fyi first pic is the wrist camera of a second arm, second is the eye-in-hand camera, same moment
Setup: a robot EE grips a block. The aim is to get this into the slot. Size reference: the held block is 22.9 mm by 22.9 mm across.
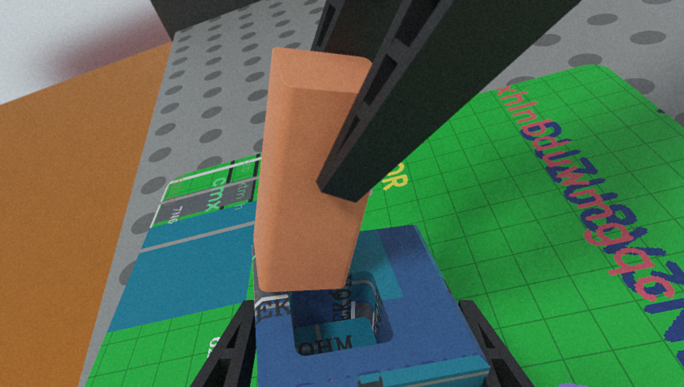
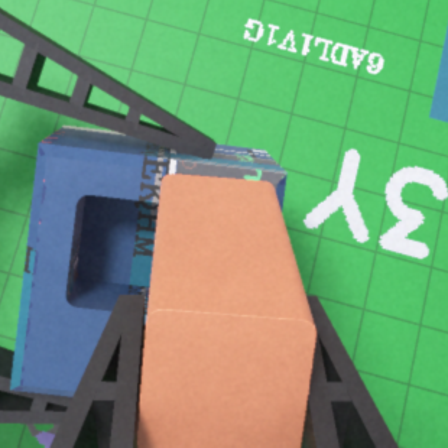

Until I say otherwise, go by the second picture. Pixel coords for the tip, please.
(213, 230)
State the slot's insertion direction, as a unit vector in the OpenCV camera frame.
[-0.03, -0.06, 1.00]
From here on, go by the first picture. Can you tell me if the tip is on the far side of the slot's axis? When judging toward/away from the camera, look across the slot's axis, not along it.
Yes
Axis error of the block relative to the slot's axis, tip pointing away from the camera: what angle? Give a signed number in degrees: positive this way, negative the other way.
-1
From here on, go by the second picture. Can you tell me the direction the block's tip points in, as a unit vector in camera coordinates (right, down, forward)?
[0.00, -0.24, 0.97]
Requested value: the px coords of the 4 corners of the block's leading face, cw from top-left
(161, 172), (275, 181), (263, 285), (153, 277)
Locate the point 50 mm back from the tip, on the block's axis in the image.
(223, 371)
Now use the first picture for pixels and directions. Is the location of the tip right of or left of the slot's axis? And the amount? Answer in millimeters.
Left, 10.1 mm
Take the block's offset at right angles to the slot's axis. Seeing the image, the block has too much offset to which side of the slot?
The left
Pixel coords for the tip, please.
(297, 259)
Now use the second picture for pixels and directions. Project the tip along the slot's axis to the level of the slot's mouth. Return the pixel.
(212, 227)
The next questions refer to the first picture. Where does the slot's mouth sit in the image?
(337, 309)
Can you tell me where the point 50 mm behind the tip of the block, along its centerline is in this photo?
(328, 89)
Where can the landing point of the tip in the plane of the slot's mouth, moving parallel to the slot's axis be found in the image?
(298, 267)
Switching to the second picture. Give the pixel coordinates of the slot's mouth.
(128, 256)
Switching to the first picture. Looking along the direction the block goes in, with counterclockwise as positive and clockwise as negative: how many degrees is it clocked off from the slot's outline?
2°
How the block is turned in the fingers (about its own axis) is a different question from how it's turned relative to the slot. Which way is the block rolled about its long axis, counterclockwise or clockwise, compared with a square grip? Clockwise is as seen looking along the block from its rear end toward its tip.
Clockwise
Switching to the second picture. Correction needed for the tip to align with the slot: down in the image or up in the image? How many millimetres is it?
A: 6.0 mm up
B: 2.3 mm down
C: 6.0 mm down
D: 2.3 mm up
C
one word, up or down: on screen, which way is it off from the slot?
up
